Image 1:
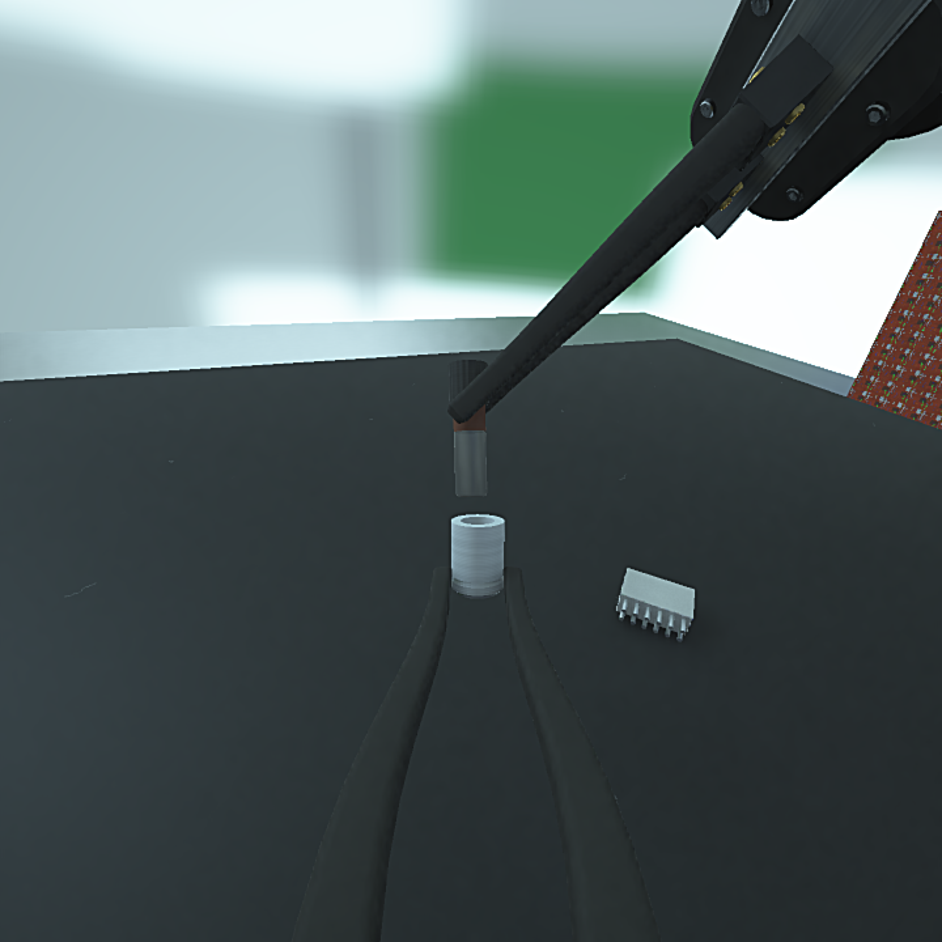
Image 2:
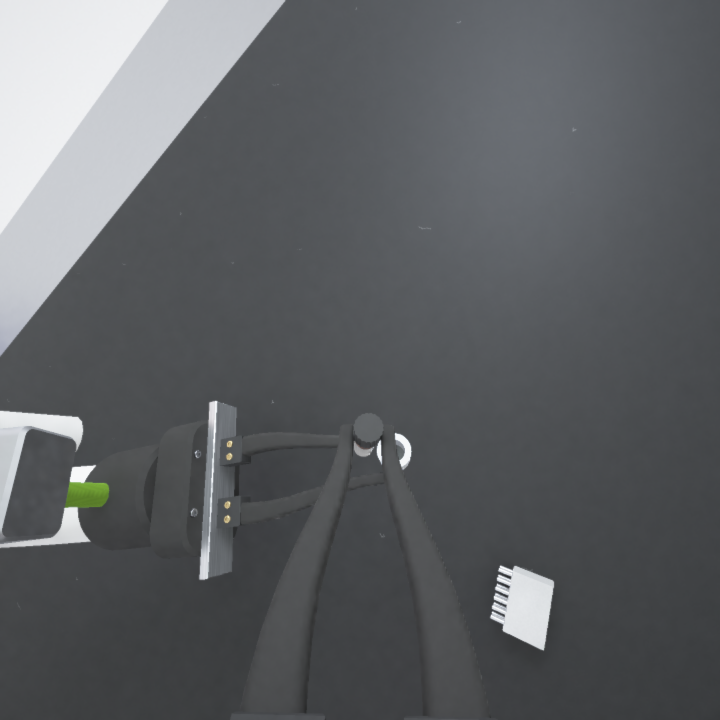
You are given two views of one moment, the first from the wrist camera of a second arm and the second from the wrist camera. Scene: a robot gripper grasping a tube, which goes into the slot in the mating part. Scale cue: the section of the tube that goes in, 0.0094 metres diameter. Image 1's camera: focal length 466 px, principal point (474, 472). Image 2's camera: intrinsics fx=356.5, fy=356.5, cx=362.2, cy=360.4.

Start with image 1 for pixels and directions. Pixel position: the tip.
(471, 496)
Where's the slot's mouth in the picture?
(477, 520)
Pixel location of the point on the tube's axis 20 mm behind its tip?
(469, 428)
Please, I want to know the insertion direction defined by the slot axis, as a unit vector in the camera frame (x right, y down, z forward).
[0.00, 0.99, 0.14]
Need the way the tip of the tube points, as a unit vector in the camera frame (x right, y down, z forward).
[0.03, 1.00, -0.01]
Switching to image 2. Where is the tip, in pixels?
(363, 447)
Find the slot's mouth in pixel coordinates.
(394, 450)
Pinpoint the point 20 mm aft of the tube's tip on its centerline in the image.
(365, 438)
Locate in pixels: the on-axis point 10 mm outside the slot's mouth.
(393, 447)
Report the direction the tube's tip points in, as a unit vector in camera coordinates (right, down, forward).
[-0.05, 0.42, 0.91]
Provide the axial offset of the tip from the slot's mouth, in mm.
10.9
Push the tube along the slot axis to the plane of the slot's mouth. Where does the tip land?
(365, 450)
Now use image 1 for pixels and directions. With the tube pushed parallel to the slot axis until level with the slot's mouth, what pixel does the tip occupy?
(471, 532)
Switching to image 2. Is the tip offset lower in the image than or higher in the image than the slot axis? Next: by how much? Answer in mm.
0.2 mm higher
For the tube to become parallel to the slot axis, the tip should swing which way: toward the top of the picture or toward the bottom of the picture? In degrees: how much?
3° up
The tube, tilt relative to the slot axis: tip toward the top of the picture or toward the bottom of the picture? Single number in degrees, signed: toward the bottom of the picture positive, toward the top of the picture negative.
3
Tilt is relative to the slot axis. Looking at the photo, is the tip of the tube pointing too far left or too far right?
It's pointing too far left.
